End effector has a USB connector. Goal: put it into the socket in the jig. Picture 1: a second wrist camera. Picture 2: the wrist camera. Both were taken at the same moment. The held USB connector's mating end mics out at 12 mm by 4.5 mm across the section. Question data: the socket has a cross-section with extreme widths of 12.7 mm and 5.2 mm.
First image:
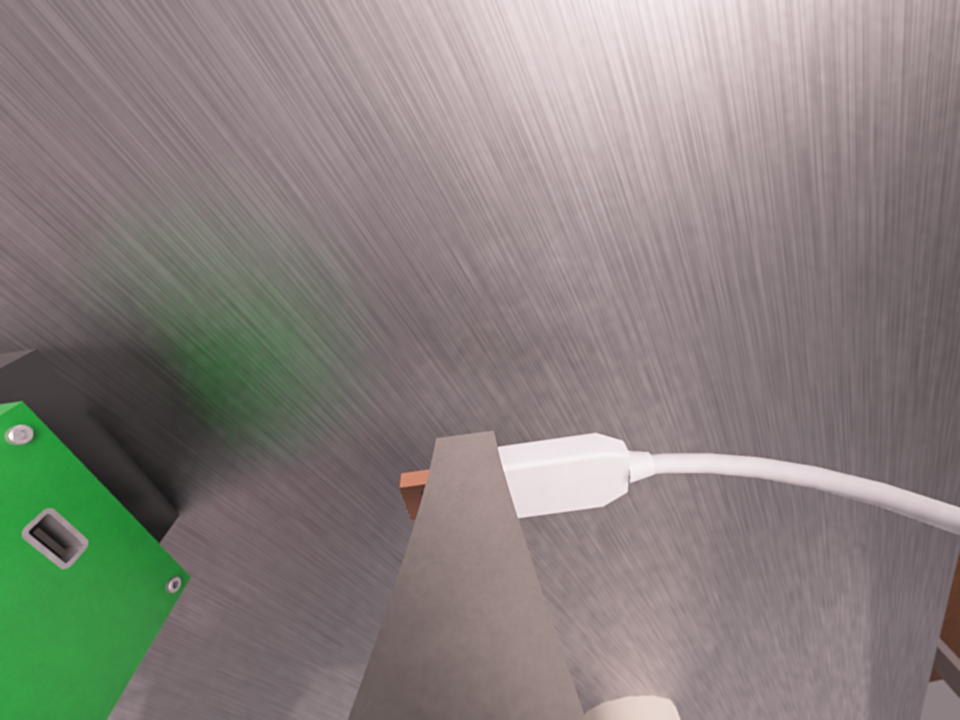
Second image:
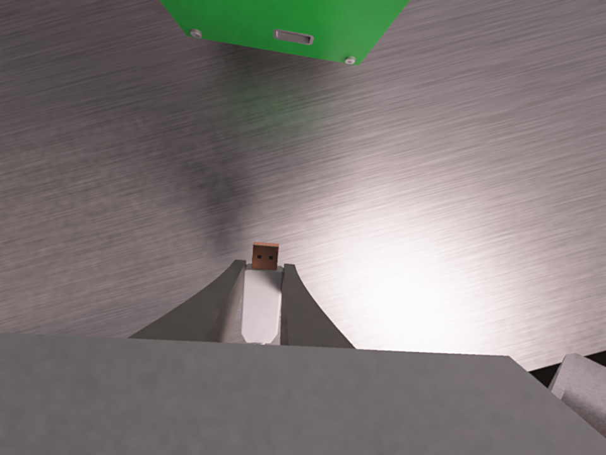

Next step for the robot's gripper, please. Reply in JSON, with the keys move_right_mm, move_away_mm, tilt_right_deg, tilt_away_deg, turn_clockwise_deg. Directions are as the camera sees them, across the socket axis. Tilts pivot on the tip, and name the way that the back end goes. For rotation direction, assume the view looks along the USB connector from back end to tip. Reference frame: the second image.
{"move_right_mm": 3.5, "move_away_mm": -2.0, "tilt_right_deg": 0, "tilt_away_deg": 0, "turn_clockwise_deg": 0}
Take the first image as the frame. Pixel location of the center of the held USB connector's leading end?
(405, 497)
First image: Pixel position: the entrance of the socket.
(57, 538)
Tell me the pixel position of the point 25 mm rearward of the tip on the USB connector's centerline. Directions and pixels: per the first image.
(508, 483)
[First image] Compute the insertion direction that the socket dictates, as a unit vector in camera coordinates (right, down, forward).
[-0.99, 0.14, 0.03]
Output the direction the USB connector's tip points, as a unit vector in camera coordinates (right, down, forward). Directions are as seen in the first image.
[-0.99, 0.15, 0.03]
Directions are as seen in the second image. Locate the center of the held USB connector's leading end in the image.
(266, 244)
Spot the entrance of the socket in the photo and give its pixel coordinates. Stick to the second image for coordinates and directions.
(293, 37)
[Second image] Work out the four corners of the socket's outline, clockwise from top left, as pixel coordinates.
(276, 30), (310, 36), (309, 43), (276, 37)
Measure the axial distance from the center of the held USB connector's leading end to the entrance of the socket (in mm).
83.5
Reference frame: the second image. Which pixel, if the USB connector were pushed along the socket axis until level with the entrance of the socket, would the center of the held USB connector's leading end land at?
(284, 38)
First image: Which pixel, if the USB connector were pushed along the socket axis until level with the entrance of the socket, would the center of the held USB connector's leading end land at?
(74, 540)
